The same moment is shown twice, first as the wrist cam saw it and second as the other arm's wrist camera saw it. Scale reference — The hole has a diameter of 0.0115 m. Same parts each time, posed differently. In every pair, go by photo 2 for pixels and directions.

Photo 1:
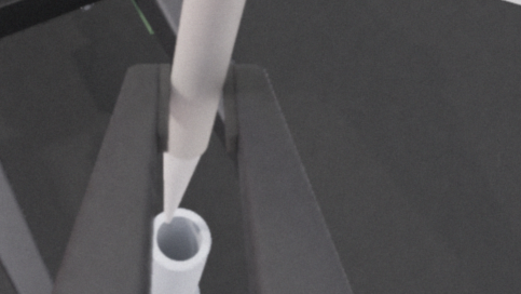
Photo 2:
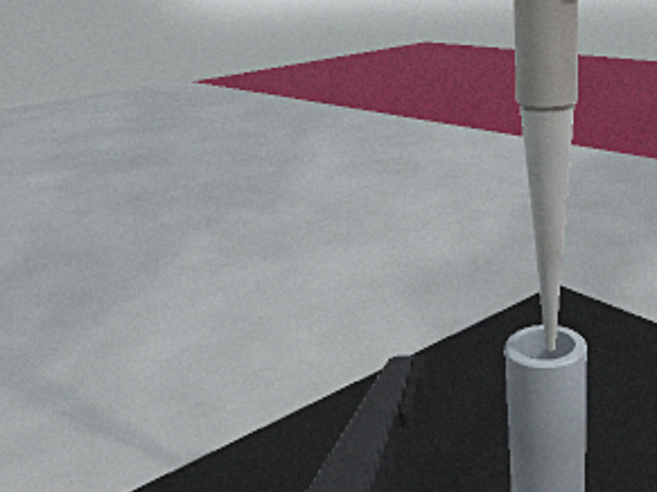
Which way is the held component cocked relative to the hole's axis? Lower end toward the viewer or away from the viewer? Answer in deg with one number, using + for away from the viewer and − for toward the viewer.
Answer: 0
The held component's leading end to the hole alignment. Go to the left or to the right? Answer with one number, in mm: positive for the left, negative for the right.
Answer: +0.9
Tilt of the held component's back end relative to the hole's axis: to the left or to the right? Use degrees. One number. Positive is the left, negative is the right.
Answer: 0
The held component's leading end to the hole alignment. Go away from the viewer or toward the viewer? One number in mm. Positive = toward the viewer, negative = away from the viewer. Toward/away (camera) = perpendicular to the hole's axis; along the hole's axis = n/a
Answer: -4.8
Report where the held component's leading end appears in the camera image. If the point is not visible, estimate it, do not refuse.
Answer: (550, 348)

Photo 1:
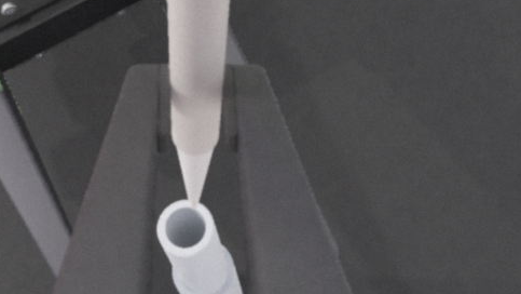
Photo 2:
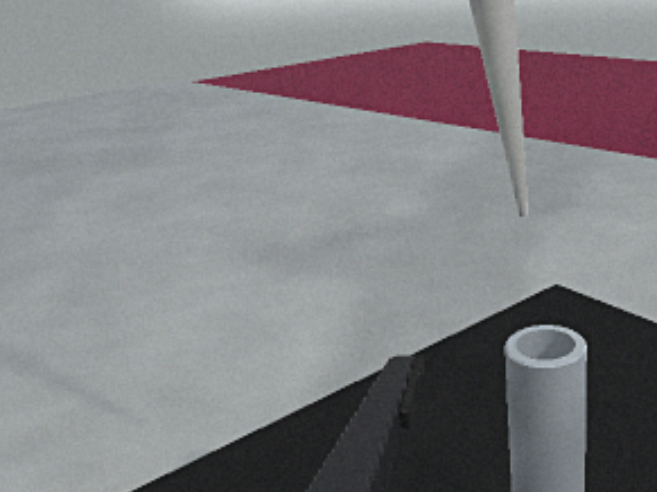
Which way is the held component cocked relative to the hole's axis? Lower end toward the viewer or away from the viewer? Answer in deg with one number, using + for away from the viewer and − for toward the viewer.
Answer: -3
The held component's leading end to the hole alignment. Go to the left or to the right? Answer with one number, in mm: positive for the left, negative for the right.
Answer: -3.5
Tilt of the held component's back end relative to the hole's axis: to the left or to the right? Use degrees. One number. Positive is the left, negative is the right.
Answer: +6
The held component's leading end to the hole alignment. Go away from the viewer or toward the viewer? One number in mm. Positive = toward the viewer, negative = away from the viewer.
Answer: +4.5
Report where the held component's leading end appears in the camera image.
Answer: (523, 214)

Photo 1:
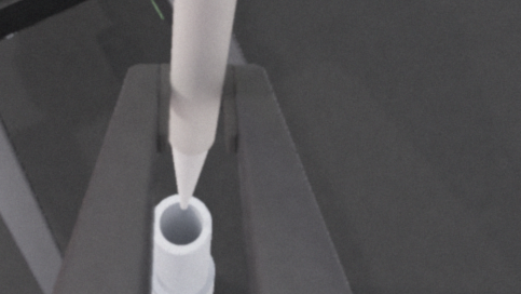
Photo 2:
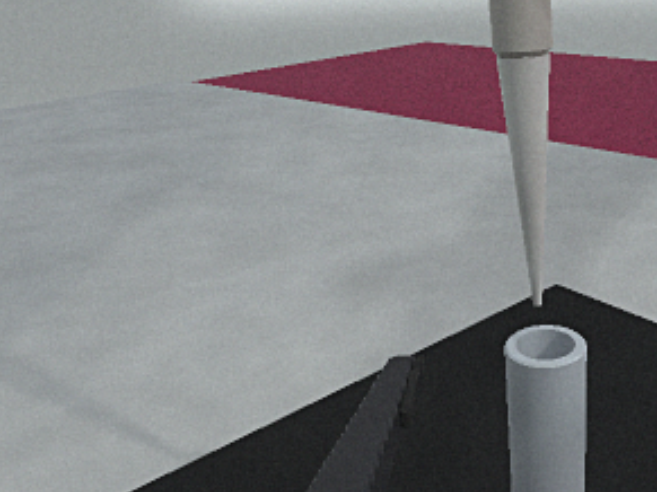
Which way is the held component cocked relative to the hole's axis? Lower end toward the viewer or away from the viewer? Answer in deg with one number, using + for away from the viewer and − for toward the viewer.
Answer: -1
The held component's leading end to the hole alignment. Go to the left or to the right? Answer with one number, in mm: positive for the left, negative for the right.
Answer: -1.4
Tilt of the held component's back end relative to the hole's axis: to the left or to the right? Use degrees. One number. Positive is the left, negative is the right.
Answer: +2
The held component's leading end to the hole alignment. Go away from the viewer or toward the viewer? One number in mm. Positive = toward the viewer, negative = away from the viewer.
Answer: -1.0
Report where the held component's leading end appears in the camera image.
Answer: (537, 304)

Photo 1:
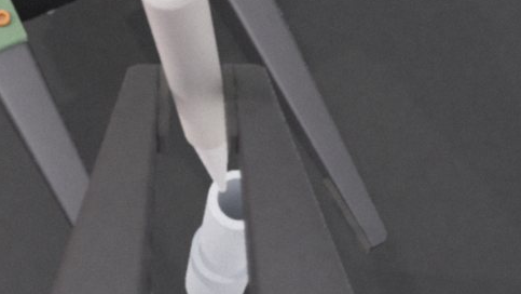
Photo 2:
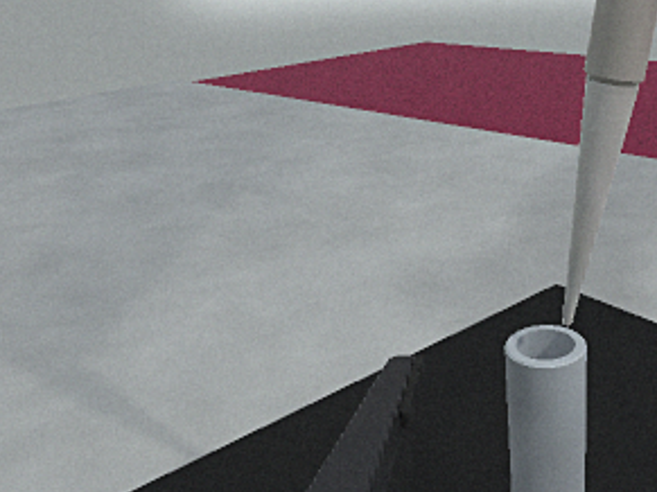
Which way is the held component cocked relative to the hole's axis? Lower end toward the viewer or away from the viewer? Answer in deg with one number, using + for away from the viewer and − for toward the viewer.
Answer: 0
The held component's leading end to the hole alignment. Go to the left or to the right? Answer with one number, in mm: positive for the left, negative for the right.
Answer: +4.0
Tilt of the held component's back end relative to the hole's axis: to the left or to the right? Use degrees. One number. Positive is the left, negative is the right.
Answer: -10
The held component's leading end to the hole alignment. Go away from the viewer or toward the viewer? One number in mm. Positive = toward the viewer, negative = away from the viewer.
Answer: -2.6
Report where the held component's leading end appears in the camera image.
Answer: (566, 323)

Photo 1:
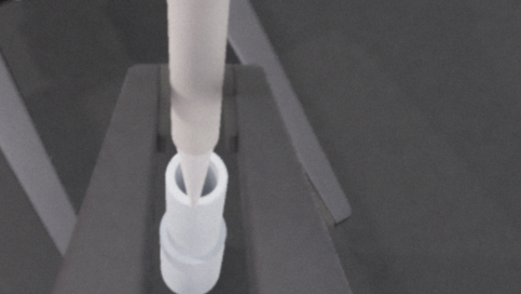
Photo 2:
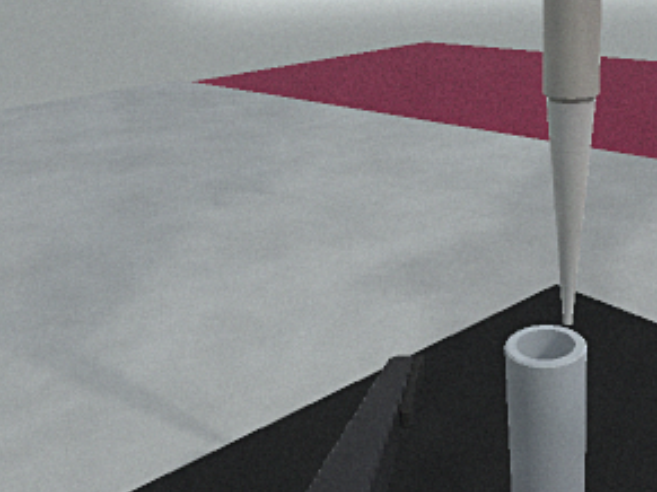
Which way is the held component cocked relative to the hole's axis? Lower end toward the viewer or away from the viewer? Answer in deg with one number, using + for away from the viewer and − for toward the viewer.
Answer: 0
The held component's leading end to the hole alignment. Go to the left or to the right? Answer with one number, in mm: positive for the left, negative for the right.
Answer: +4.4
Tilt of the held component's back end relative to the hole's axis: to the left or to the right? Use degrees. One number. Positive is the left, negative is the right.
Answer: -1
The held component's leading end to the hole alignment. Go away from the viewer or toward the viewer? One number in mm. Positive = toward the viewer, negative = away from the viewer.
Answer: +6.9
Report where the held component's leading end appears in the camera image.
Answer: (567, 323)
